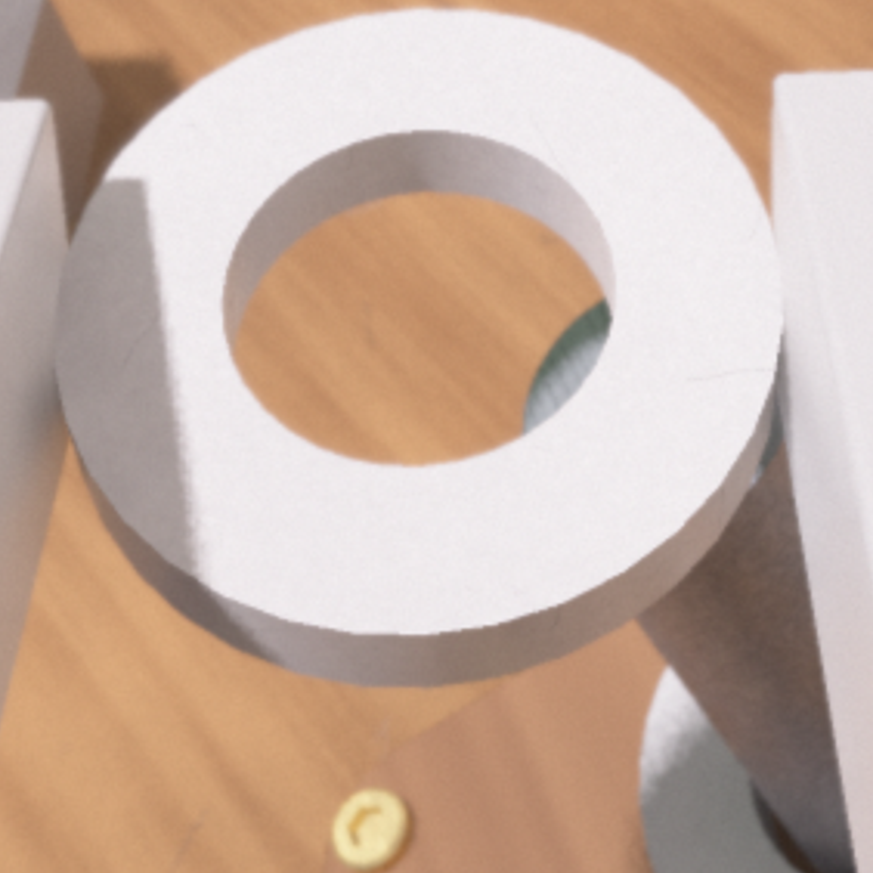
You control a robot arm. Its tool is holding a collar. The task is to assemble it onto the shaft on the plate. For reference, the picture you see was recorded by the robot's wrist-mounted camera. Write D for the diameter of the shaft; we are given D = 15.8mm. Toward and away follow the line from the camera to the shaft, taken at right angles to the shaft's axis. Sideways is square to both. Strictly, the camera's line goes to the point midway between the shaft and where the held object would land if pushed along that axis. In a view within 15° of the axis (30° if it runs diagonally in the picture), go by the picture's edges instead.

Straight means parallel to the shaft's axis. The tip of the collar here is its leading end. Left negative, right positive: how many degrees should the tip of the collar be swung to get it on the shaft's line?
17°
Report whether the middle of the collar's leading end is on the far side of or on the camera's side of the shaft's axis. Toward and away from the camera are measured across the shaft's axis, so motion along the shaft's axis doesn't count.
Camera's side
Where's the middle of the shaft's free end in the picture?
(657, 401)
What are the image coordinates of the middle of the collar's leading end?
(425, 350)
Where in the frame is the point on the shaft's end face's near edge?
(731, 503)
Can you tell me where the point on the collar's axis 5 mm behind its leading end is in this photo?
(419, 291)
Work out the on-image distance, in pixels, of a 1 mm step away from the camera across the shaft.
15.3
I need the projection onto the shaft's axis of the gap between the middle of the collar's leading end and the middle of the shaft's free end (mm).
18 mm
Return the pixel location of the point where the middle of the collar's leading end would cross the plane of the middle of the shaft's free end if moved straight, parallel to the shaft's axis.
(553, 524)
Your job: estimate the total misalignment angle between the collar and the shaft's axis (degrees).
19 degrees
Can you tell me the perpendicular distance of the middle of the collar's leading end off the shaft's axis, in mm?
9 mm
